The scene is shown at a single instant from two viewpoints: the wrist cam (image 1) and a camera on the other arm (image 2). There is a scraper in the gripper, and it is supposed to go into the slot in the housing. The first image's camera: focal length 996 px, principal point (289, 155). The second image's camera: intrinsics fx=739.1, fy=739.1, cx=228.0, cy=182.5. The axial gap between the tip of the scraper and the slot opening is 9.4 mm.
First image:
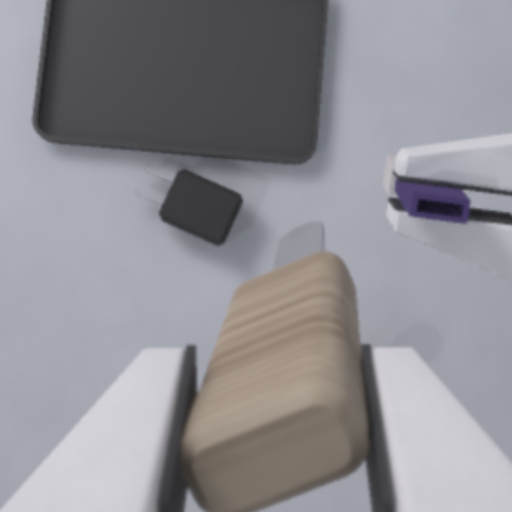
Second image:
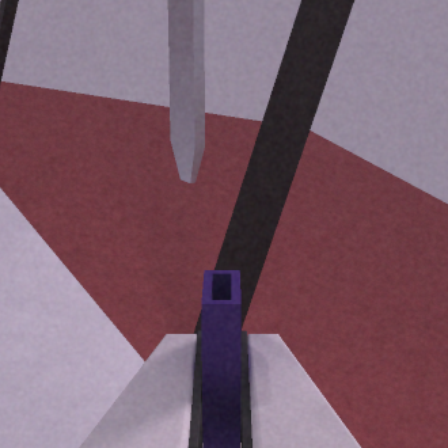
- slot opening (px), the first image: (440, 208)
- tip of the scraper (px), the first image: (303, 227)
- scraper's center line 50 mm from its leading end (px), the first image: (295, 284)
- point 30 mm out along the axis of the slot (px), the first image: (461, 236)
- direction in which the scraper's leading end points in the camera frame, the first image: [0.04, -0.14, 0.99]
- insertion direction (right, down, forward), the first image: [0.00, -0.15, 0.99]
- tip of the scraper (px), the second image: (187, 181)
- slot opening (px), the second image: (221, 286)
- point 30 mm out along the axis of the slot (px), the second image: (221, 107)
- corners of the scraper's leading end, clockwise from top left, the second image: (180, 179), (185, 179), (195, 182), (190, 183)
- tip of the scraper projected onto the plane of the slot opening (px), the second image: (188, 224)
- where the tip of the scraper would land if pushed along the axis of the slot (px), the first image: (303, 218)
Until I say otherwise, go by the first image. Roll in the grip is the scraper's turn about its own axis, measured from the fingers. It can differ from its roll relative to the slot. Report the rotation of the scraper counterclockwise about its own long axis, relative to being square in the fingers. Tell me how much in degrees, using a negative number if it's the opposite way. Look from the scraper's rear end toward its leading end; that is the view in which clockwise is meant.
24
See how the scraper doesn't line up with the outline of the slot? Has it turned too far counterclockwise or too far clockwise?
counterclockwise
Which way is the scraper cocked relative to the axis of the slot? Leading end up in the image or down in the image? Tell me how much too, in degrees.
0 degrees
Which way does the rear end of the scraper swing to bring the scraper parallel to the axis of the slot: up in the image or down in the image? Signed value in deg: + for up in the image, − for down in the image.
0
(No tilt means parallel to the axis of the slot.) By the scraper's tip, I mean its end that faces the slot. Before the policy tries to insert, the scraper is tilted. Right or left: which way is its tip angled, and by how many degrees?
Right, 3 degrees
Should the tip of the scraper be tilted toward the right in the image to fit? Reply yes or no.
no
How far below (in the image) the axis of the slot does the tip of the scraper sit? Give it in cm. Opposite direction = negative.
0.26
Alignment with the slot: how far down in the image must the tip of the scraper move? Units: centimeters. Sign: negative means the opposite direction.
-0.26
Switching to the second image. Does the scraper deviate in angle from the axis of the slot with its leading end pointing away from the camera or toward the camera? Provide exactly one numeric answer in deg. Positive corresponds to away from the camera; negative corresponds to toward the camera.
-3
